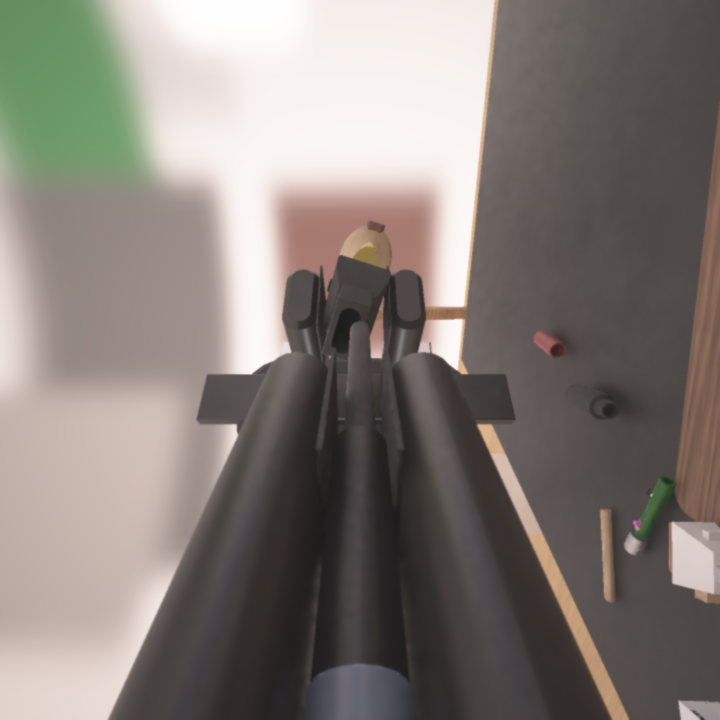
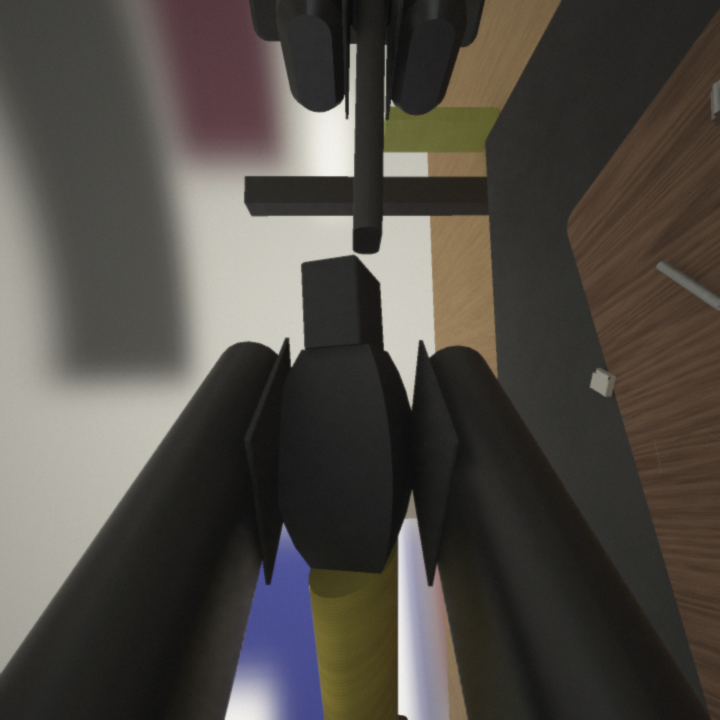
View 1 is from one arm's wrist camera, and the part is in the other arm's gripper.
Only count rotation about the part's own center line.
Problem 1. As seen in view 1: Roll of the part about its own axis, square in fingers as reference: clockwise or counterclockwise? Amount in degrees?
17° clockwise
